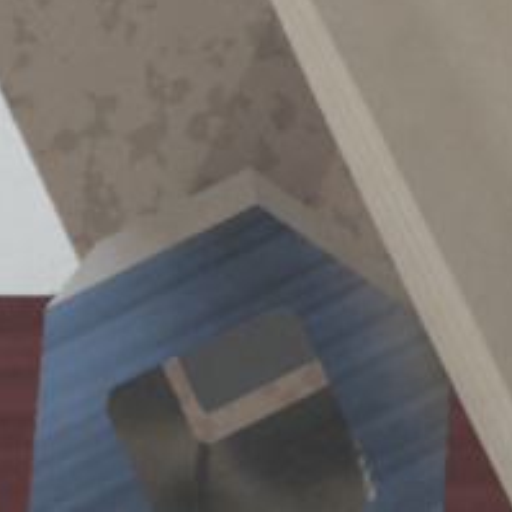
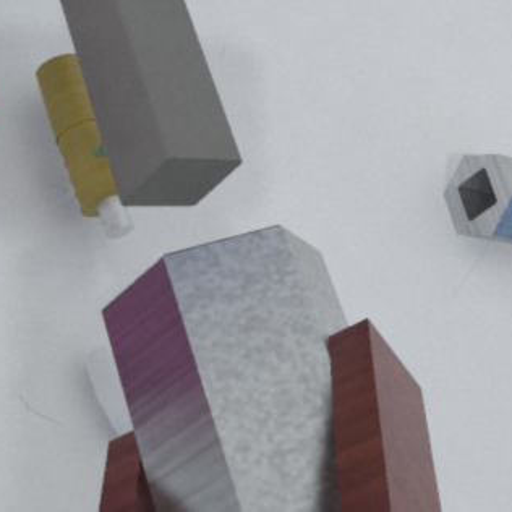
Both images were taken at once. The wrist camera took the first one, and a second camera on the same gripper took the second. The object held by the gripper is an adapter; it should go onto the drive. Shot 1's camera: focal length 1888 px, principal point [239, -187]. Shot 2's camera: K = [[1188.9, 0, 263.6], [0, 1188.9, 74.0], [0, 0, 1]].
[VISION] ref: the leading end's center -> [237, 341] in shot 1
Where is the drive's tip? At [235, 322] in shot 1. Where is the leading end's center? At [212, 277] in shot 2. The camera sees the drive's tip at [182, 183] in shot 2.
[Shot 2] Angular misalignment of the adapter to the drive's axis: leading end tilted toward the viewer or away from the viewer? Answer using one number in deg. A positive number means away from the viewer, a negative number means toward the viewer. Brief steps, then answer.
Leading end at [212, 277]
20 mm back along its center line: [280, 484]
If it were straight, that would be at [280, 483]
The difference has a component of 0.3 px away from the viewer
At about 1.98 px/mm, that's 0.3 / 1.98 = 0.2 mm
Its back end leans asin(0.2 / 20) = 1° that way, so its leading end points toward the viewer
Answer: -1
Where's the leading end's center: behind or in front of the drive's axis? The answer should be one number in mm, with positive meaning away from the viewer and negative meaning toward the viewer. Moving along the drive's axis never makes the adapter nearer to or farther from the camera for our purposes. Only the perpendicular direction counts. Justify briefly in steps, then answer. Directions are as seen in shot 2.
Leading end at [212, 277], drive at [182, 183]
Gap along the axis ≈ 10.3 mm
Pushed straight on, it lands at [182, 184]
Its miss has a component of 0.7 px away from the viewer
Scale that way ≈ 4.1 px/mm
Offset = 0.7 / 4.1 = 0.2 mm
Answer: 0.2
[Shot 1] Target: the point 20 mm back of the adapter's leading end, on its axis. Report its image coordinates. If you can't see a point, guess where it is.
[238, 394]
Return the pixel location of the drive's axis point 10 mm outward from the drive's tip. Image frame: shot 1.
[235, 343]
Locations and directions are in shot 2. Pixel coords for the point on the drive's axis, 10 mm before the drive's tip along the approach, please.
[211, 274]
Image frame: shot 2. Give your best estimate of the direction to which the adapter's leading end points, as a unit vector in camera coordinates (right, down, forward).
[-0.32, -0.83, 0.46]
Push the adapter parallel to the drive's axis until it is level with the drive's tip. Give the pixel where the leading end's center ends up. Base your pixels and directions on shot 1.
[237, 320]
